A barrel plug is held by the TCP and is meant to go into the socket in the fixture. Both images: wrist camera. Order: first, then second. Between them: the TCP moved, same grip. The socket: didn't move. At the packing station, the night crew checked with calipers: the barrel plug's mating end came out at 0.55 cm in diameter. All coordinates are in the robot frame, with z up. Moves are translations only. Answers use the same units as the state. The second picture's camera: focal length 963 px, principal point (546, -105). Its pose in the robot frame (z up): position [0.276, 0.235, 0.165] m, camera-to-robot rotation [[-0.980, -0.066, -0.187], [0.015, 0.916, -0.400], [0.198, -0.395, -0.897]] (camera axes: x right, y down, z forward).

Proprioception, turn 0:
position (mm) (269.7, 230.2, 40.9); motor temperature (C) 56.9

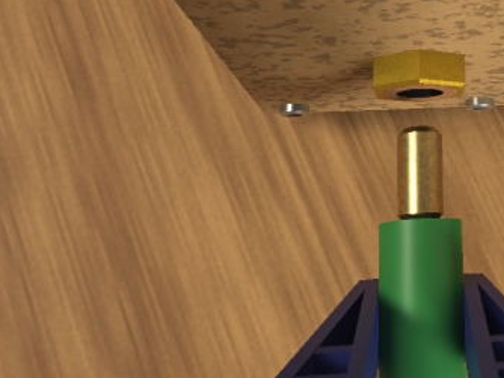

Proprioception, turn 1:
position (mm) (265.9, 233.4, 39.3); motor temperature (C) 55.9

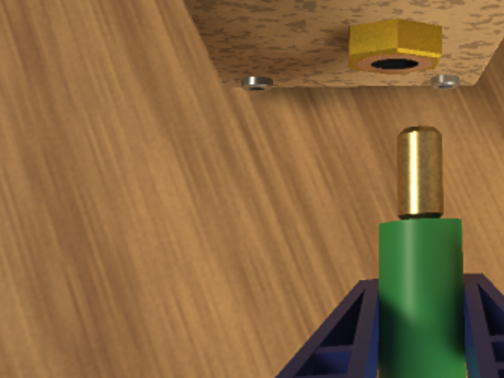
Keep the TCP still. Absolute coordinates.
(265.9, 233.4, 39.3)
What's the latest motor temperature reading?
55.9 C
